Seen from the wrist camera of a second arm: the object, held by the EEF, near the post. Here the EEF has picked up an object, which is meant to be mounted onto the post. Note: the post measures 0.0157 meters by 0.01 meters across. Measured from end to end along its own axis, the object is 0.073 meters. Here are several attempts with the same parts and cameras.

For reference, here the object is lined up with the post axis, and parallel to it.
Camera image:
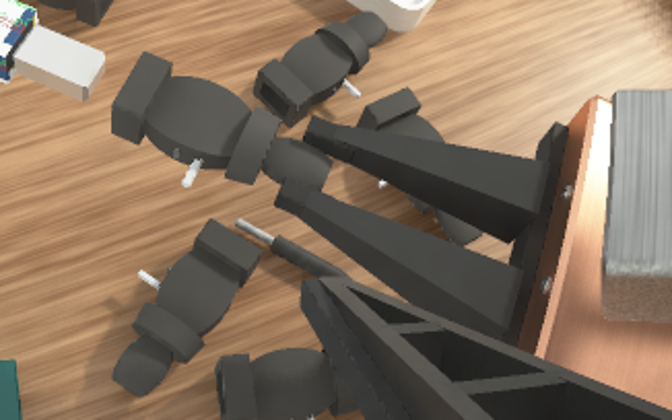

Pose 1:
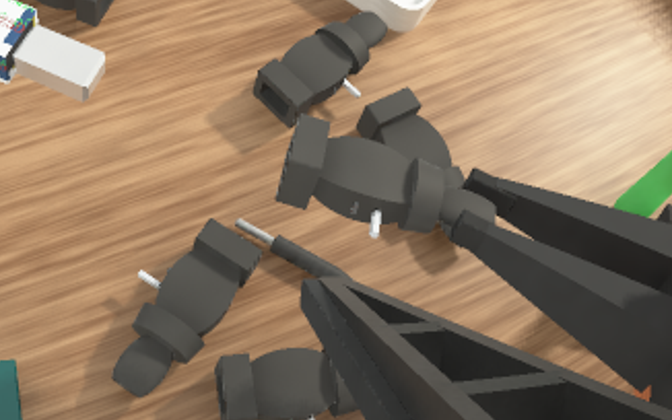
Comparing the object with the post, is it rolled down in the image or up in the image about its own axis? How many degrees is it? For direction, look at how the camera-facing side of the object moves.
Up, 17.5°
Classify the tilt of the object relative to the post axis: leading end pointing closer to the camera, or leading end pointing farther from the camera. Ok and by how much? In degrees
Closer, 4.2°
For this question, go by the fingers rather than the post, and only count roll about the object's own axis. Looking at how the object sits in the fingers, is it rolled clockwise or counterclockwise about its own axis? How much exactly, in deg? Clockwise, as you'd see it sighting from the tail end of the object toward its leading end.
Counterclockwise, 6.0°
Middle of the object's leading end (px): (287, 156)

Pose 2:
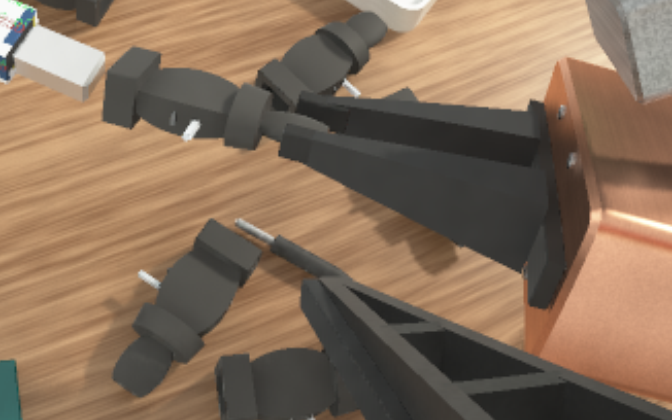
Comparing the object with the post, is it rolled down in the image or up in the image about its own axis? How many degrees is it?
Up, 28.8°
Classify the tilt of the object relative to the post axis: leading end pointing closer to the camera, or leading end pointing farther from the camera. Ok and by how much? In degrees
Farther, 3.4°
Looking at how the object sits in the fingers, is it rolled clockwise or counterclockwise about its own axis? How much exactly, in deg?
0.0°
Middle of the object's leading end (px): (117, 82)

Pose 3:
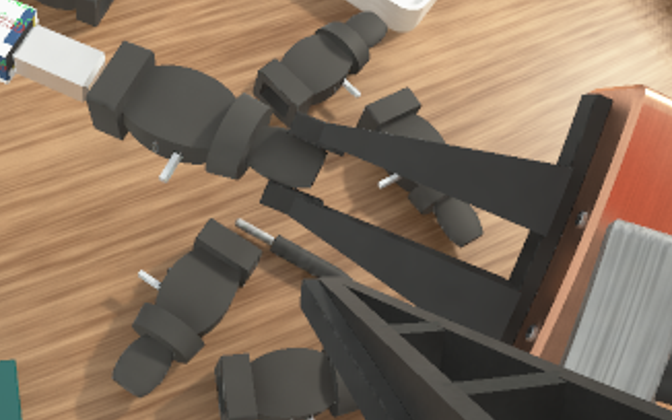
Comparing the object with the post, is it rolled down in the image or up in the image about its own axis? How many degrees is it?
Down, 3.1°
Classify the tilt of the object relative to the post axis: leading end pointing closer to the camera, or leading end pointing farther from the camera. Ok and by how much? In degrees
Farther, 8.7°
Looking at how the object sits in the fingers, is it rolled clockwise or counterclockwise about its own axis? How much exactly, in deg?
Clockwise, 31.4°
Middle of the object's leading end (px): (109, 84)

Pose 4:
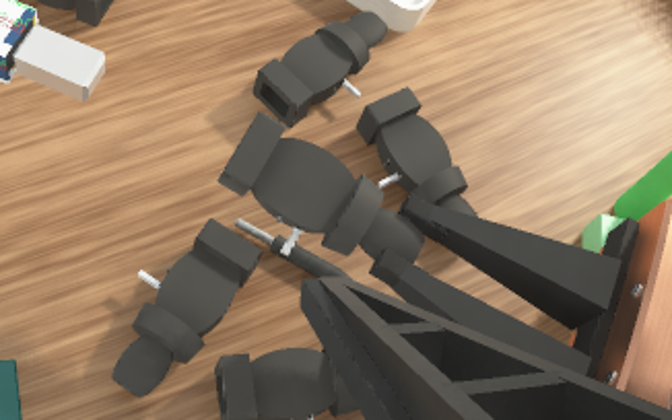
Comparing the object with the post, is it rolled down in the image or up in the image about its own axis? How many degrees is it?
Down, 16.9°
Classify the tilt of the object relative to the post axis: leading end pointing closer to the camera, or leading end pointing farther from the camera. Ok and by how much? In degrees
Closer, 5.2°
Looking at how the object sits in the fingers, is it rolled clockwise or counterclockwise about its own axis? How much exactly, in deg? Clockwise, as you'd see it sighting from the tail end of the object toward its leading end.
Counterclockwise, 16.6°
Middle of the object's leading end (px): (237, 146)

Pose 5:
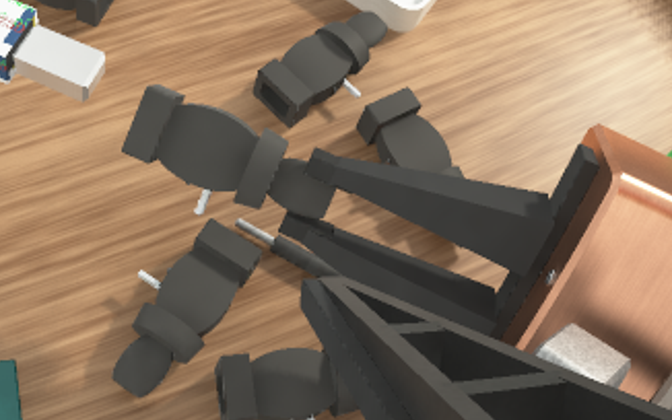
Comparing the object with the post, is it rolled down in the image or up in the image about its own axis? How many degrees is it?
Down, 38.2°
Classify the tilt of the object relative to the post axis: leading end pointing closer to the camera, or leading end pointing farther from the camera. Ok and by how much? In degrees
0.0°
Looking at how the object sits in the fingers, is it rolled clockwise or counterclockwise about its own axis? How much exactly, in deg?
Clockwise, 16.3°
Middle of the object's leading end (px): (140, 117)

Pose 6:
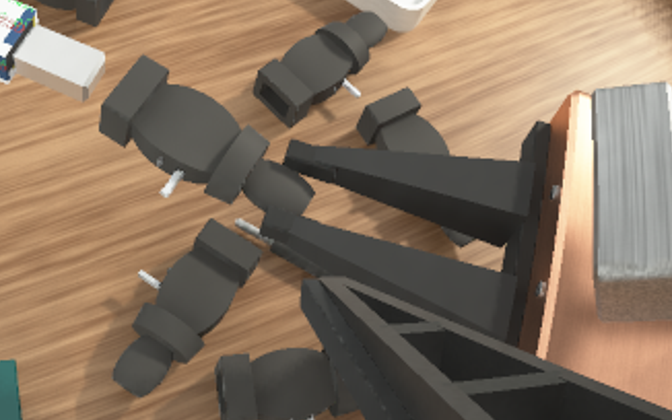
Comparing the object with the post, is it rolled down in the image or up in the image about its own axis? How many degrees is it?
0.0°
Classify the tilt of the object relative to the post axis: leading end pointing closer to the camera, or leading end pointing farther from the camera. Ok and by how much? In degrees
Farther, 0.6°
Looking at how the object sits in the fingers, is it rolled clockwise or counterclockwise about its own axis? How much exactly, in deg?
Counterclockwise, 0.7°
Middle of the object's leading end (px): (120, 92)

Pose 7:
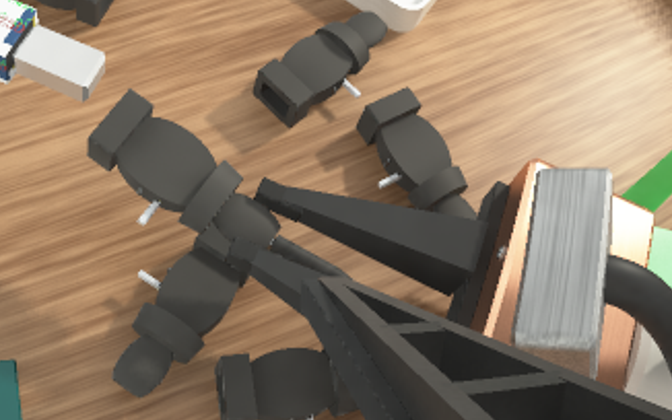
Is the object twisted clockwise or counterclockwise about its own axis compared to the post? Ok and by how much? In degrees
Counterclockwise, 6.6°
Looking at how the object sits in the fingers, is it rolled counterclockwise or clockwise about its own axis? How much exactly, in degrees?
Counterclockwise, 7.2°
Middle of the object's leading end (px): (108, 122)
